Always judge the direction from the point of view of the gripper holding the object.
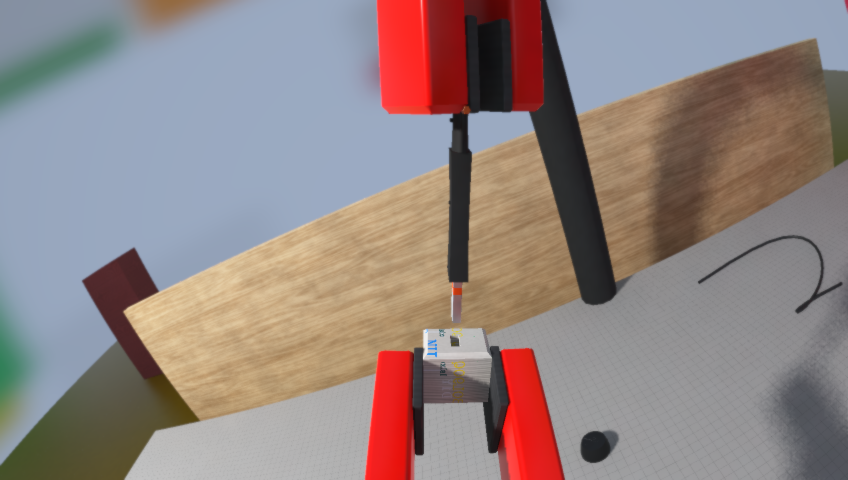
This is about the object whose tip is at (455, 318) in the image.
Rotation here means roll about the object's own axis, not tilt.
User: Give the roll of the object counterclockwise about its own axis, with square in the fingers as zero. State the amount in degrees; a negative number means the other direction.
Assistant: -27
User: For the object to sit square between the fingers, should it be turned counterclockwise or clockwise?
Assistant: counterclockwise
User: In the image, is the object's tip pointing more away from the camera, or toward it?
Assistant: away
